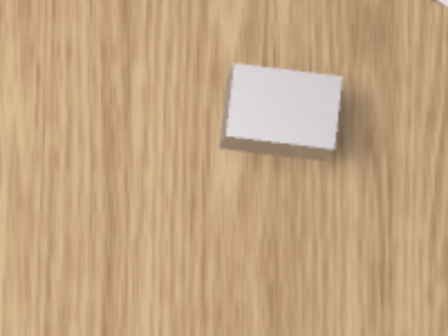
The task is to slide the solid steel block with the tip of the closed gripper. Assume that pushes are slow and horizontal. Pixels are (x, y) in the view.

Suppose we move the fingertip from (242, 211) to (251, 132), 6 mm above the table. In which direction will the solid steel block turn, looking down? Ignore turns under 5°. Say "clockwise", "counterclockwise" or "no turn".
clockwise
